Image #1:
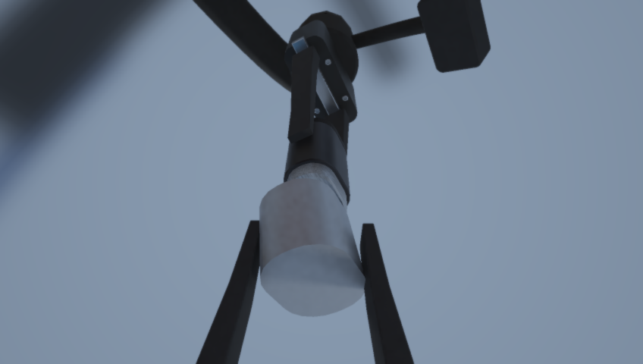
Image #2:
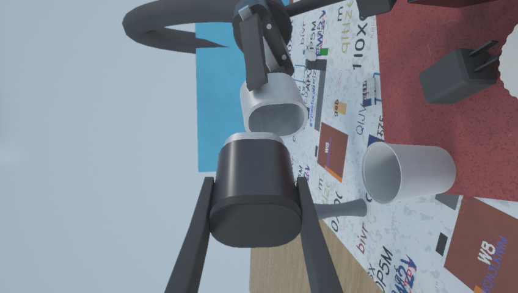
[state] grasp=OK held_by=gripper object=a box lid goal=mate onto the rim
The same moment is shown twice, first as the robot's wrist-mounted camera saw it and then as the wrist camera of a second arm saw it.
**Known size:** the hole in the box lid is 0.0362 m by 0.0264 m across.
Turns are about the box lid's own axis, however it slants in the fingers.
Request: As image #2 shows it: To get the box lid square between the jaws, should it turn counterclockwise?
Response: Yes
